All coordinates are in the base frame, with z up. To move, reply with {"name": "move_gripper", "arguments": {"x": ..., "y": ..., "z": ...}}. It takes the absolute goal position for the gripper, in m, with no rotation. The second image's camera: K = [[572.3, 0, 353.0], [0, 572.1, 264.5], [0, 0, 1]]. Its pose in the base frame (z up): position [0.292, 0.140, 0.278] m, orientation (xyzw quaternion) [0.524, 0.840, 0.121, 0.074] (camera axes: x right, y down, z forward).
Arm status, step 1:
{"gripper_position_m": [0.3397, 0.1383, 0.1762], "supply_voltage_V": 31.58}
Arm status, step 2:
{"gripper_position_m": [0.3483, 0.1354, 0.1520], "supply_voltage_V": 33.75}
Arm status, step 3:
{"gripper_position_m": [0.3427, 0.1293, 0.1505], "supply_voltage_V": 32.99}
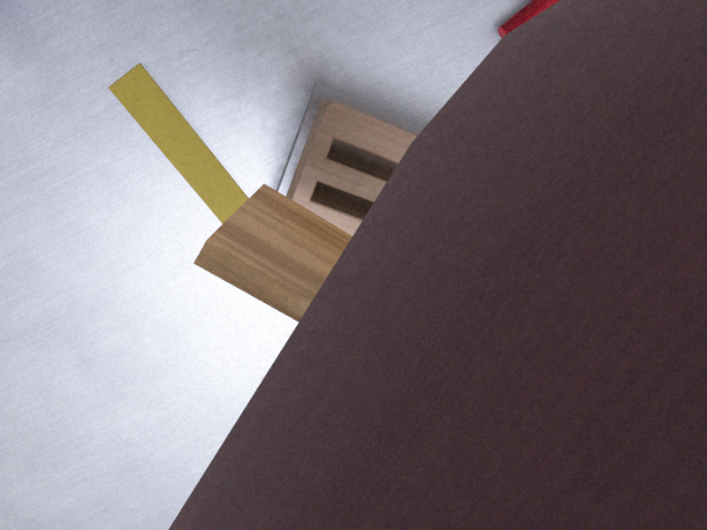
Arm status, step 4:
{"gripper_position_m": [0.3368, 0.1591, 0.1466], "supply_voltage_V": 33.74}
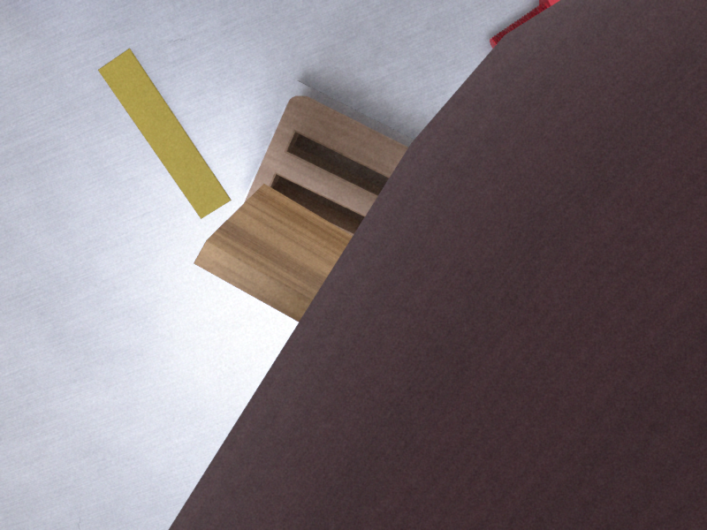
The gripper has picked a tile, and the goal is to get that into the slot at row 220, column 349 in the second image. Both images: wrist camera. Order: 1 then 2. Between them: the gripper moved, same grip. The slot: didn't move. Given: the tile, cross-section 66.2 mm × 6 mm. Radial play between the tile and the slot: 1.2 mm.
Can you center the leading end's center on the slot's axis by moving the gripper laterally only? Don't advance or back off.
{"name": "move_gripper", "arguments": {"x": 0.3356, "y": 0.1612, "z": 0.1466}}

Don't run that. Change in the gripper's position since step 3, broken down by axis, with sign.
[-0.0059, 0.0298, -0.0039]

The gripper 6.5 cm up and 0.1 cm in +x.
{"name": "move_gripper", "arguments": {"x": 0.3378, "y": 0.1591, "z": 0.2116}}
